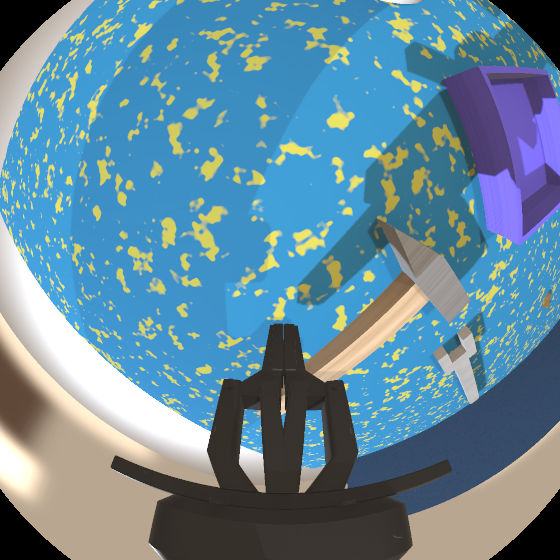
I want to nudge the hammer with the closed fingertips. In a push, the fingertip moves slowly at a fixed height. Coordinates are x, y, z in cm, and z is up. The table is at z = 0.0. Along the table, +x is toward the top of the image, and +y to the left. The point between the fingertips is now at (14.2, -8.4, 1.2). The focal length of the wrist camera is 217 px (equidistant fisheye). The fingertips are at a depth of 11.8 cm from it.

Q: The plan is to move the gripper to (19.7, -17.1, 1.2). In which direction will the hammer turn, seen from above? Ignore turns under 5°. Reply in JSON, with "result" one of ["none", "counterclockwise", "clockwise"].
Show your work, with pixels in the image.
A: The push goes from (283, 333) to (446, 245).
In the image, it goes mostly right.
The center of mass is at (420, 289).
The push's line passes above the center of mass.
Pushing right, above the center of mass, turns it clockwise.
Answer: {"result": "clockwise"}

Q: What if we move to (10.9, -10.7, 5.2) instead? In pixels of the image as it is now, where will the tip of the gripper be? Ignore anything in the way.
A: (325, 423)

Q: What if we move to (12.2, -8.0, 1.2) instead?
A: (277, 357)

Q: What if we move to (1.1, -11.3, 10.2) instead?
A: (317, 513)

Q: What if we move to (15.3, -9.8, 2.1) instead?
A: (312, 328)
